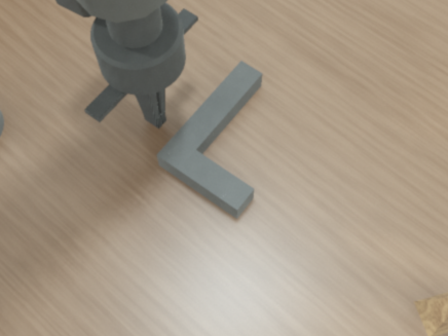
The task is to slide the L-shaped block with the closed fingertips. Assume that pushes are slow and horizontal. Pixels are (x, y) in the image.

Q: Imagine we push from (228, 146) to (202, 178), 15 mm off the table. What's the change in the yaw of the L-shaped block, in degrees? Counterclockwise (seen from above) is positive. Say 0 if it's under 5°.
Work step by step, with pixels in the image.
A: In the image, it goes mostly down.
The center of mass is at (213, 140).
The push's line passes right of the center of mass.
Pushing down, right of the center of mass, turns it clockwise.
Answer: -6
